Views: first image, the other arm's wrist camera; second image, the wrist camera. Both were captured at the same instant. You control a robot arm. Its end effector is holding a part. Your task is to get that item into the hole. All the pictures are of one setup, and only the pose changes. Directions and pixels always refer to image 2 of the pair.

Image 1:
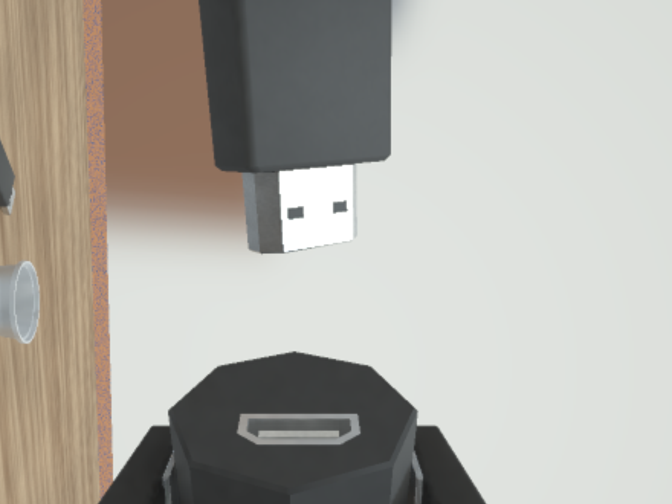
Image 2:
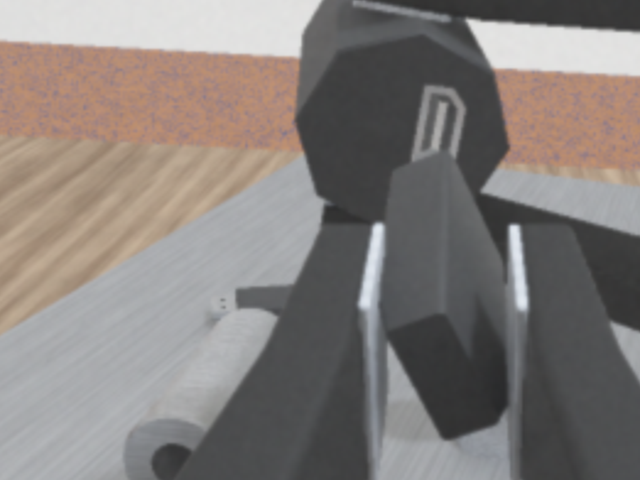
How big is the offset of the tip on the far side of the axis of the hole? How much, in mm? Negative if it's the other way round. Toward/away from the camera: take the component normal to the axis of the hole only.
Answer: -1.8

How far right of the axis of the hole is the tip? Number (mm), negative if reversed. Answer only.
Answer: -0.7
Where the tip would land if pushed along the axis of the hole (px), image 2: x=431, y=127
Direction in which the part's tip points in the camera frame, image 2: [0.01, -0.41, 0.91]

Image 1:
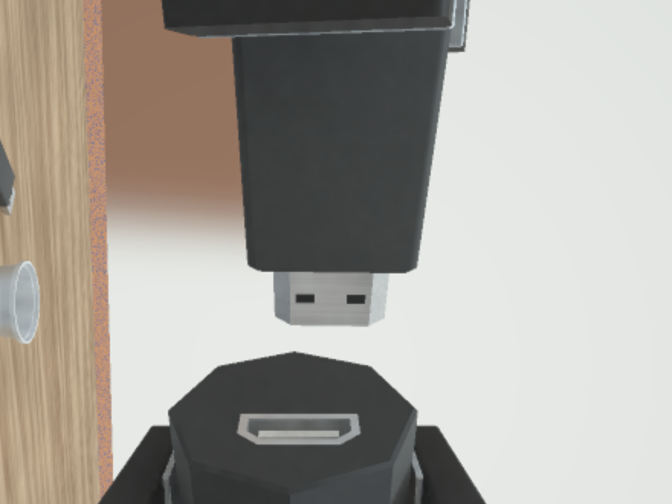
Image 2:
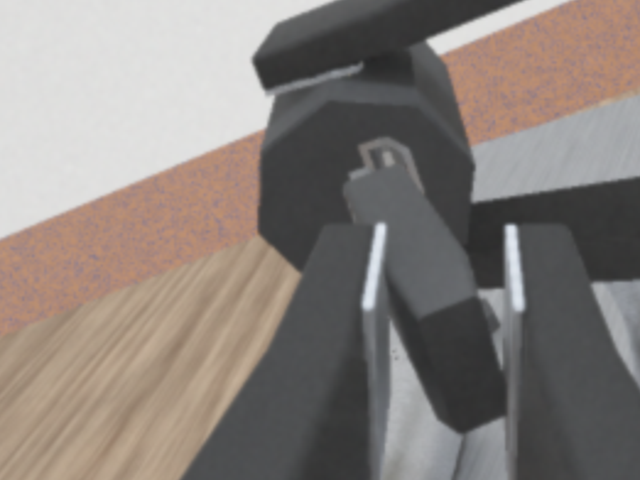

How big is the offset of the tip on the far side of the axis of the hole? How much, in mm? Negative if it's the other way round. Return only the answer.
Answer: -3.3

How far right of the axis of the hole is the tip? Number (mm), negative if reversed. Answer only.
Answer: -3.0
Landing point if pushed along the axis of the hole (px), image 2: x=376, y=167
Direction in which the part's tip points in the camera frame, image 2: [-0.28, -0.31, 0.91]

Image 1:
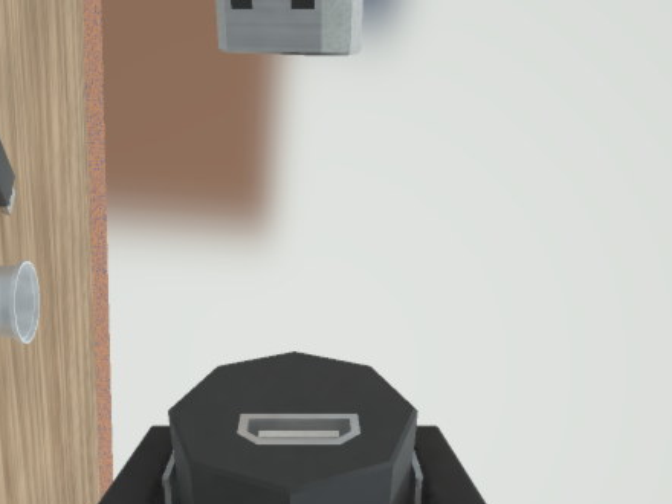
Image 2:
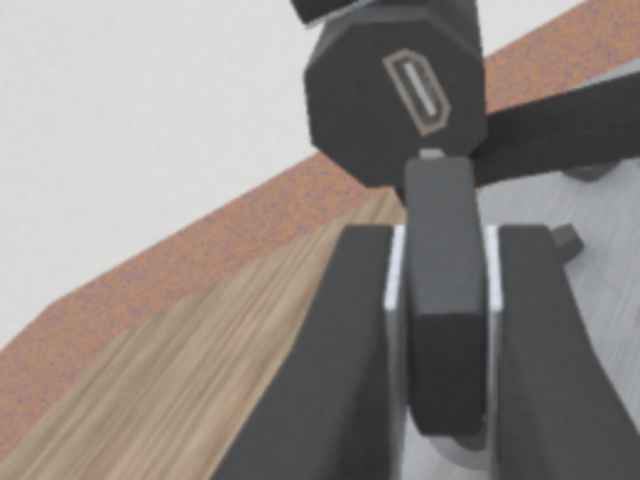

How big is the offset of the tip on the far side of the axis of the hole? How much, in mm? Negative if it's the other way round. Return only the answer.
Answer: -0.5

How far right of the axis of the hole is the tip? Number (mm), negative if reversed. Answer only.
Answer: +3.6
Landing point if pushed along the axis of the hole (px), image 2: x=439, y=88
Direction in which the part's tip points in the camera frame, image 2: [-0.04, -0.38, 0.92]

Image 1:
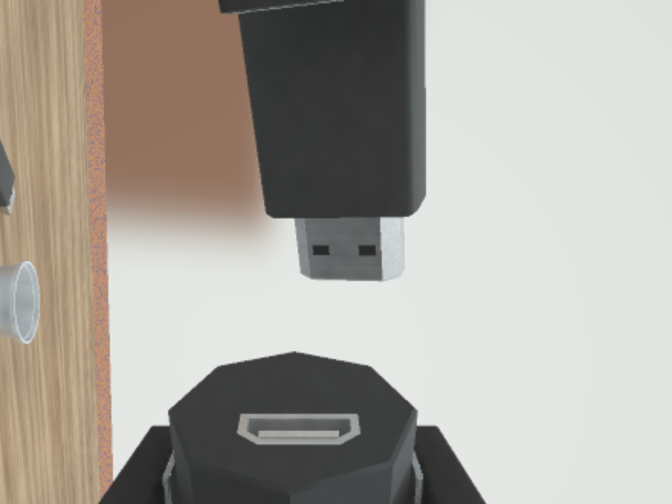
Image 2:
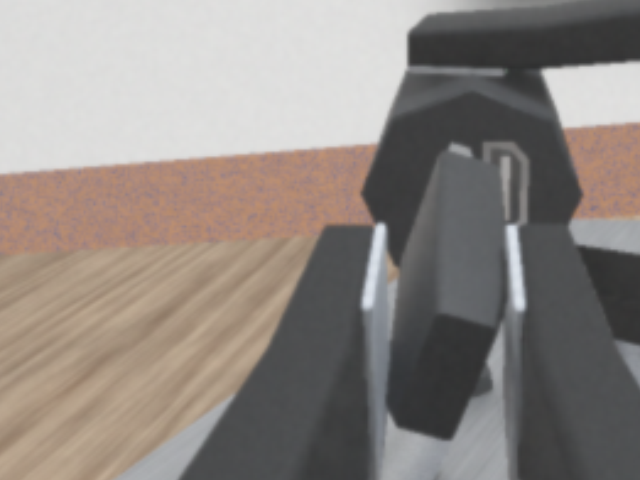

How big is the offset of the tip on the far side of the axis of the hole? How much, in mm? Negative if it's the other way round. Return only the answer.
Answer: -7.1

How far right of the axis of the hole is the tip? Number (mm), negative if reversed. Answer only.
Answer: -8.4
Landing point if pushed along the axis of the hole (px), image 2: x=453, y=149
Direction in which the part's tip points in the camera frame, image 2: [0.01, -0.41, 0.91]

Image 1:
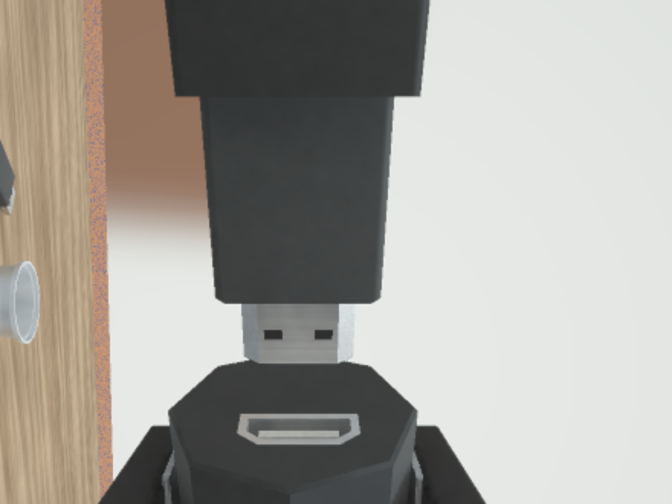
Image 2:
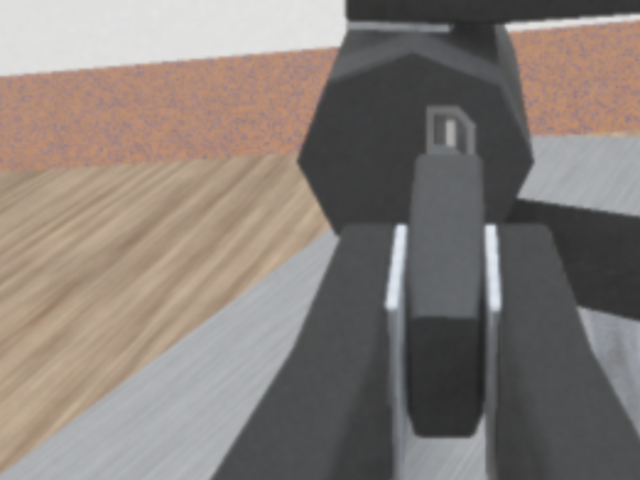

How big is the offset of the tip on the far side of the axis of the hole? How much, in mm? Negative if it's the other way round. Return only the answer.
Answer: 0.0

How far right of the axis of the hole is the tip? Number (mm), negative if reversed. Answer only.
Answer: 0.0
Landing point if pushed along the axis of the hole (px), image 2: x=450, y=157
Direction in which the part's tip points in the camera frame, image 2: [0.01, -0.41, 0.91]
